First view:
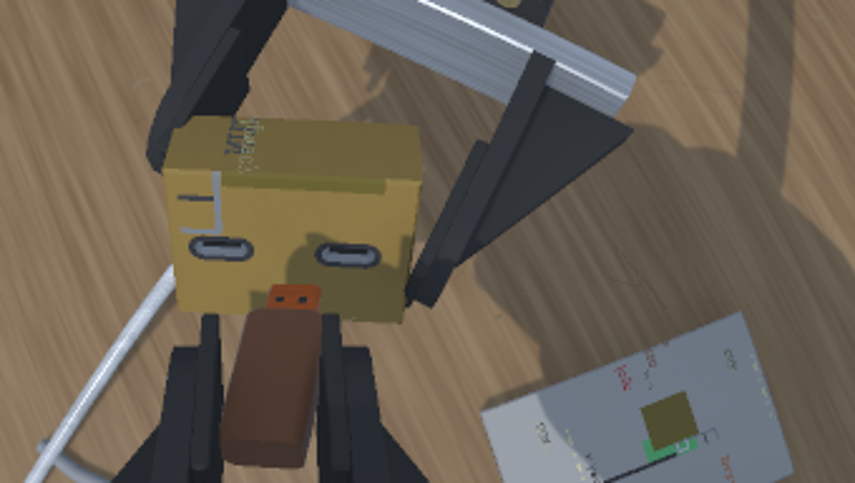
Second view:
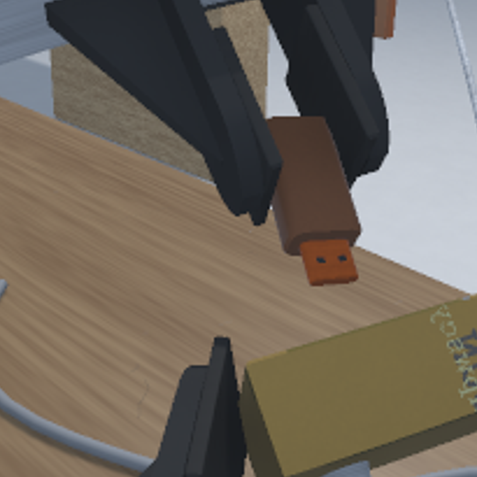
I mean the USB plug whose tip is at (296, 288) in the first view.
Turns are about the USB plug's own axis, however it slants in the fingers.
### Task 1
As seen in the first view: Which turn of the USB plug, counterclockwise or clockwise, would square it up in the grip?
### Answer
Clockwise
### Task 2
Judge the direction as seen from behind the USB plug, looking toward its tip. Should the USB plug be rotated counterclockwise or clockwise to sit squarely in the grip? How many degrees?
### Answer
Clockwise, 12 degrees
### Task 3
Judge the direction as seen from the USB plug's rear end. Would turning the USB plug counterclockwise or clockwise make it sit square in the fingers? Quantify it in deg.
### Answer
Clockwise, 12 degrees
